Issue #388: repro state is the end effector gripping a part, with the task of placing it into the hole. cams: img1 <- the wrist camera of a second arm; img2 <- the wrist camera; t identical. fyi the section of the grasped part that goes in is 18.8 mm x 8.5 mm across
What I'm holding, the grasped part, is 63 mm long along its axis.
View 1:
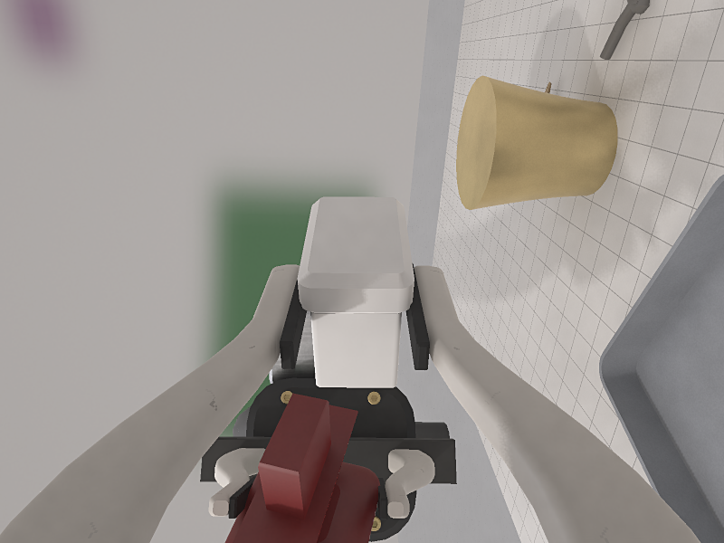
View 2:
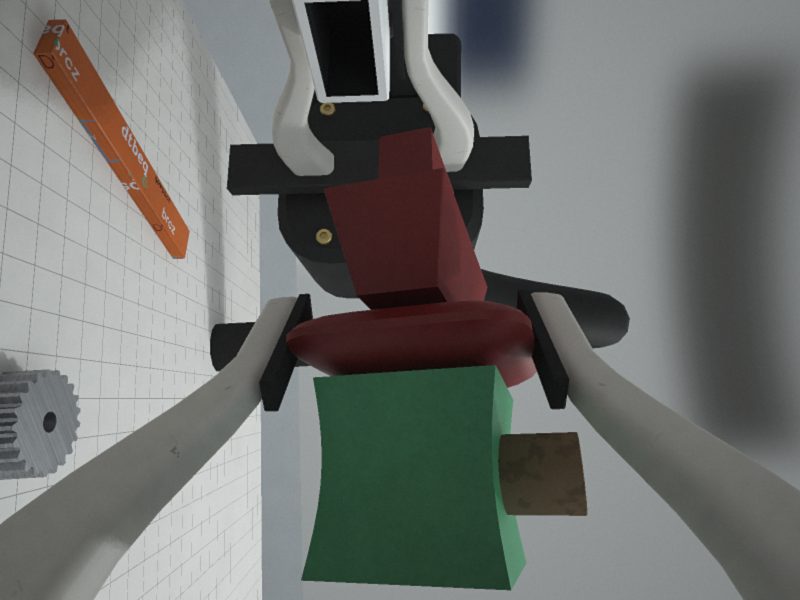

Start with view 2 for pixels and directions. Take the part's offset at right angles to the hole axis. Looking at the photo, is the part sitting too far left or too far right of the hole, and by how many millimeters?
Too far right, 13.4 mm

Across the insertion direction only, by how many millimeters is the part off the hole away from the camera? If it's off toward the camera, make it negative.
+5.5 mm

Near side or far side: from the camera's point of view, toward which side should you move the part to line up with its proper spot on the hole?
Near side

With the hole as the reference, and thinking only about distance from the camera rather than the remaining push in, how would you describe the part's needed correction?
Closer to the camera

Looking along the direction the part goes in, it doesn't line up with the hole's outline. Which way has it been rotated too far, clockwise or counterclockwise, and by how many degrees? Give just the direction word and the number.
counterclockwise 14

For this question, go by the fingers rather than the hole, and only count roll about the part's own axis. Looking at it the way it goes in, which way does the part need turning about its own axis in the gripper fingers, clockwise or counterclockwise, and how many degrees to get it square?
14° clockwise

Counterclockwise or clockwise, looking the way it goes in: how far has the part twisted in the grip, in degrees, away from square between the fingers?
counterclockwise, 14 degrees
